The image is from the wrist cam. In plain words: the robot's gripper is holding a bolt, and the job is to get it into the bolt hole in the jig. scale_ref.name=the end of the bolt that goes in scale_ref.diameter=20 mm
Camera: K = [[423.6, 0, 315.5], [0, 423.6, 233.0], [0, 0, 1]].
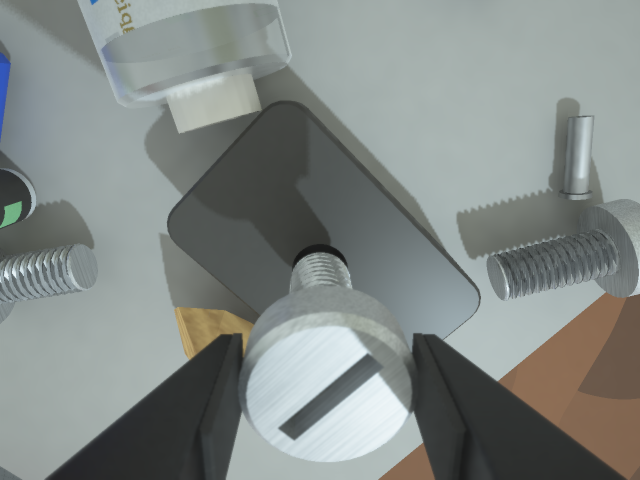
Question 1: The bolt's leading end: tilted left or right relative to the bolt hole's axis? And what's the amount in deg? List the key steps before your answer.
Leading end at [320, 278]
50 mm back along its center line: [327, 374]
If it were straight, that would be at [322, 367]
The difference has a component of 5.1 px right
At about 4.5 px/mm, that's 5.1 / 4.5 = 1.1 mm
Its tail end leans asin(1.1 / 50) = 1° that way, so its leading end points left
So: Left, 1 degree
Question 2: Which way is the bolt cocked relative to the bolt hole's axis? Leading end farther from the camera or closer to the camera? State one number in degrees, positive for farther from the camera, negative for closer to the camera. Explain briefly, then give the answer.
If it were straight, the bolt would be seen about 23° from end-on
It's seen about 25° from end-on
Its tail end leans 25 - 23 = 2° farther from the camera, so its leading end points closer to the camera
So: -2
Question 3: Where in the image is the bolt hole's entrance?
[320, 270]
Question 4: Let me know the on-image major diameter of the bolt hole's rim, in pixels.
56 px
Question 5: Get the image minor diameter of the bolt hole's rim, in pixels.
52 px
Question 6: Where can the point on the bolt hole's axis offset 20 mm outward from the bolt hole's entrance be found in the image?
[320, 294]
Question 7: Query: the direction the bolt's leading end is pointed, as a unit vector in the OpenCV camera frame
[-0.02, -0.33, 0.94]
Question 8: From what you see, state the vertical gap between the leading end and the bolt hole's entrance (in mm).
11.7 mm
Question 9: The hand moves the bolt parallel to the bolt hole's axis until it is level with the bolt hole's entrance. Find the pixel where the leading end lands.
[319, 265]
